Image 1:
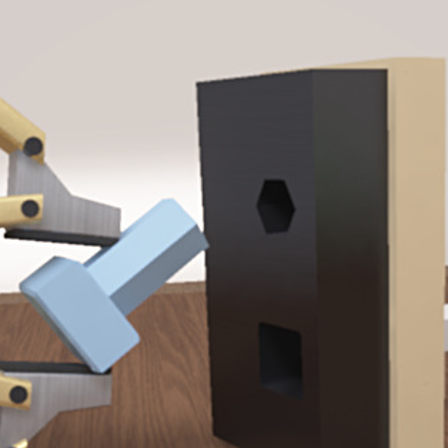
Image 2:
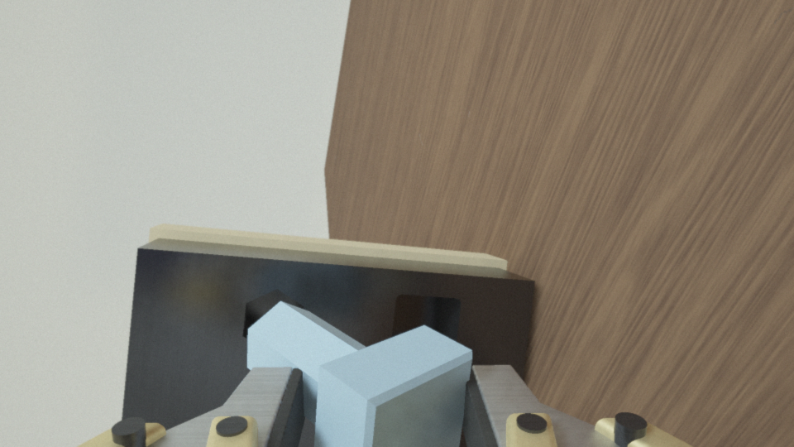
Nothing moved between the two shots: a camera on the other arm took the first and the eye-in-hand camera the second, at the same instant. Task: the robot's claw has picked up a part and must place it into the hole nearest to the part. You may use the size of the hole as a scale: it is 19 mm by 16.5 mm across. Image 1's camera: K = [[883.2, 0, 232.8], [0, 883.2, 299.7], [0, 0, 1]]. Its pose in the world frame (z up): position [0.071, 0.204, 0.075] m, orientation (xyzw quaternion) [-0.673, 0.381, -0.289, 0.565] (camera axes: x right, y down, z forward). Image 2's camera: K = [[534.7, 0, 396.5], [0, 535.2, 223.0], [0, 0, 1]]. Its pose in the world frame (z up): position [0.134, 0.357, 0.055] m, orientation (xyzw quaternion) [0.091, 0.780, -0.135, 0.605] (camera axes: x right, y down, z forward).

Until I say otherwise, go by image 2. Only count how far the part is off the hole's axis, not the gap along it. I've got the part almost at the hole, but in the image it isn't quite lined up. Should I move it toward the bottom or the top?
bottom
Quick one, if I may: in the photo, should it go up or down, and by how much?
Down, 4.5 mm
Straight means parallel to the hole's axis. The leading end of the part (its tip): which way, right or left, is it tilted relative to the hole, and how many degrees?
Left, 31.8°
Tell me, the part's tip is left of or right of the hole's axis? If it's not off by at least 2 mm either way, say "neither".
neither
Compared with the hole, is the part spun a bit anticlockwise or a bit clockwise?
anticlockwise
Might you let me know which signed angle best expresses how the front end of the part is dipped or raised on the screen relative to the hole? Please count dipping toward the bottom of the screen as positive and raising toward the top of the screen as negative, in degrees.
-12.1°
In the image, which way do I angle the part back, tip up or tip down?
Tip down
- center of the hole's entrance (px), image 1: (275, 207)
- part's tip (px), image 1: (185, 221)
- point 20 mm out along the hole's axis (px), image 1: (218, 213)
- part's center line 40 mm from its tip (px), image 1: (68, 318)
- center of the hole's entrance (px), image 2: (273, 321)
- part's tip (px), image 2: (279, 338)
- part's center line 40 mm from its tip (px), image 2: (403, 428)
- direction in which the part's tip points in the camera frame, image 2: [-0.70, -0.26, 0.67]
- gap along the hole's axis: 33.7 mm
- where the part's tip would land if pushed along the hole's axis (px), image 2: (277, 305)
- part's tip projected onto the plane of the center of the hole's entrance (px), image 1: (285, 210)
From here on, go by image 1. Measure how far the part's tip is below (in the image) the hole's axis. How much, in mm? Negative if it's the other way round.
1.2
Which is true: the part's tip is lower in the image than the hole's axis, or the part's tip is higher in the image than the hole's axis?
lower
